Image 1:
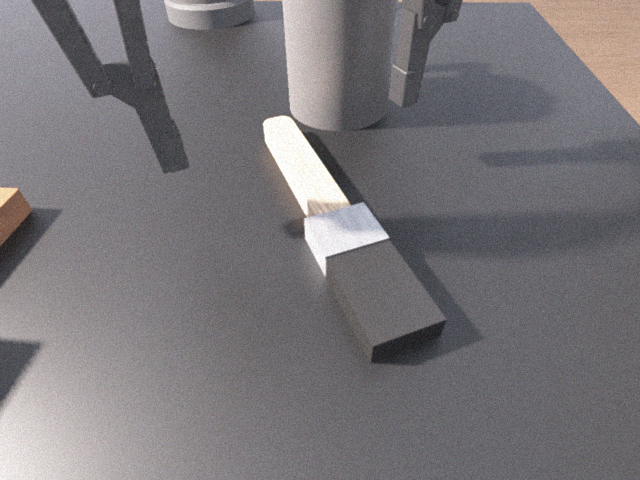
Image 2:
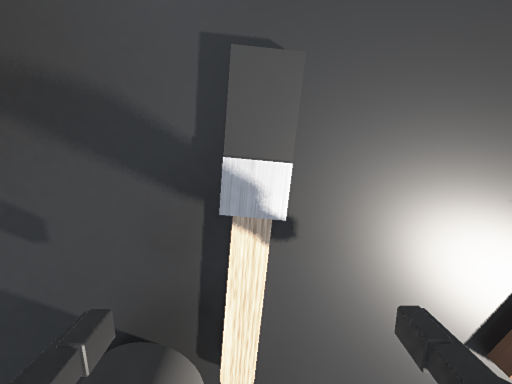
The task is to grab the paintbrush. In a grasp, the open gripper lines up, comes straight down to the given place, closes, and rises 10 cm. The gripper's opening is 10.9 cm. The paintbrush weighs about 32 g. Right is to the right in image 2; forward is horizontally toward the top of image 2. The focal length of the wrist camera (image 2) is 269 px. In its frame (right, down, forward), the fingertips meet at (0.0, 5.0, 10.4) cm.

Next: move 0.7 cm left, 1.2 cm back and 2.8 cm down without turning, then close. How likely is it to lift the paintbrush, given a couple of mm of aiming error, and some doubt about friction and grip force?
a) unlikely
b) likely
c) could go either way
c

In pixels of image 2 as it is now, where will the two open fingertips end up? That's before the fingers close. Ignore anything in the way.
(131, 306) and (350, 303)

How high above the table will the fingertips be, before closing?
1.1 cm

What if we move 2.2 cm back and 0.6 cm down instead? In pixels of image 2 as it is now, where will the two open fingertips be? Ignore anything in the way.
(127, 356) and (381, 353)

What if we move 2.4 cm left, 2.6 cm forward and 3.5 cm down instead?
(95, 228) and (316, 226)

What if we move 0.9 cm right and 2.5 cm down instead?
(160, 286) and (387, 283)

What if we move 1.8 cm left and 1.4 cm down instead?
(90, 301) and (339, 298)
